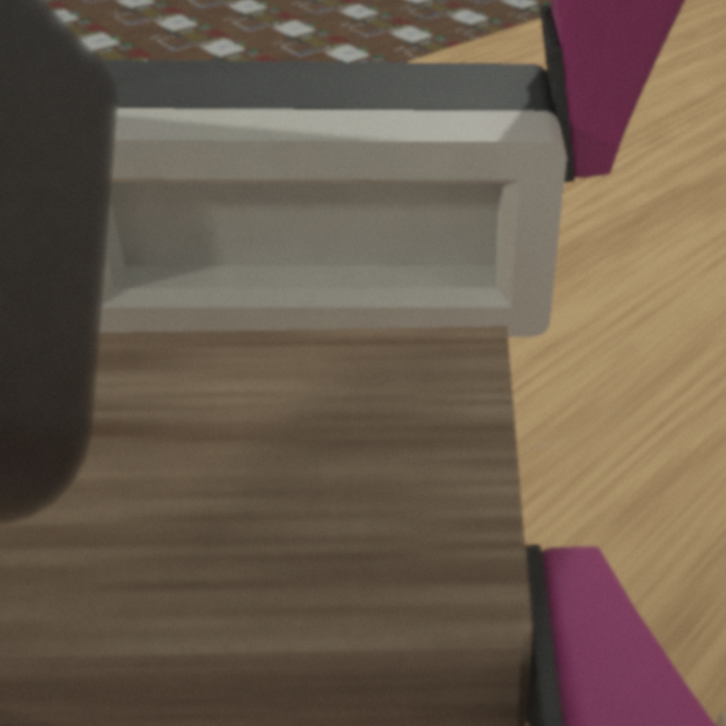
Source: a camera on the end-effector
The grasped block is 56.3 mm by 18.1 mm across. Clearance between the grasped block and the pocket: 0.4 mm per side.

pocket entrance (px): [301, 246]
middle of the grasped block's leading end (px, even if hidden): [274, 379]
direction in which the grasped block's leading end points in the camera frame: [-0.02, -0.54, 0.84]
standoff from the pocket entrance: 23.7 mm
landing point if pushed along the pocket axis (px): [298, 258]
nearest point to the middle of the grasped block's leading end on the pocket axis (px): [277, 367]
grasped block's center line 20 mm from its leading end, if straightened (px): [245, 523]

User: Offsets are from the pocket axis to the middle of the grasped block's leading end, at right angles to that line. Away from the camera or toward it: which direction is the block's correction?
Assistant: Toward the camera.

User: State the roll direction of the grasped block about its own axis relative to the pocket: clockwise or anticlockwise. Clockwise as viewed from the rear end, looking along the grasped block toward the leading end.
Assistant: anticlockwise

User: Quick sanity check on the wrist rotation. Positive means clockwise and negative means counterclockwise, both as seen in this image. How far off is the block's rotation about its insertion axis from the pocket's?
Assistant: -1.7°
